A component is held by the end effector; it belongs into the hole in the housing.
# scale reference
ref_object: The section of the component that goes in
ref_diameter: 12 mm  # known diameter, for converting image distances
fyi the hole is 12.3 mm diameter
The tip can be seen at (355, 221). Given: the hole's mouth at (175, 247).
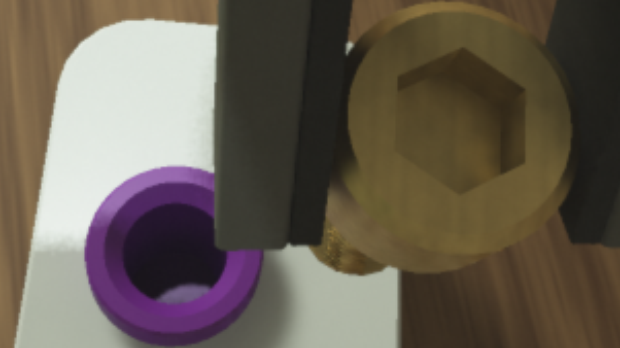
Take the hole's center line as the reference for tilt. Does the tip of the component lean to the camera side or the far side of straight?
It leans to the far side, by 8.5°.

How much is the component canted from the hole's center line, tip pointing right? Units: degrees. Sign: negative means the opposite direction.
-2.8

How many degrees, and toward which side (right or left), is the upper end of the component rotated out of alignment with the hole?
2.8° to the right
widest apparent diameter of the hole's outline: 107 px
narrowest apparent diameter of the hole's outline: 101 px
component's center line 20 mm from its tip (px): (392, 186)
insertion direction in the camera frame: [-0.15, 0.43, 0.89]
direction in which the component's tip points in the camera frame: [-0.17, 0.29, 0.94]
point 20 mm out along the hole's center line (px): (176, 188)
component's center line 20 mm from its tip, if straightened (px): (388, 153)
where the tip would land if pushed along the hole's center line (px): (339, 255)
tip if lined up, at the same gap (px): (175, 211)
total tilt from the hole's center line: 9.0°
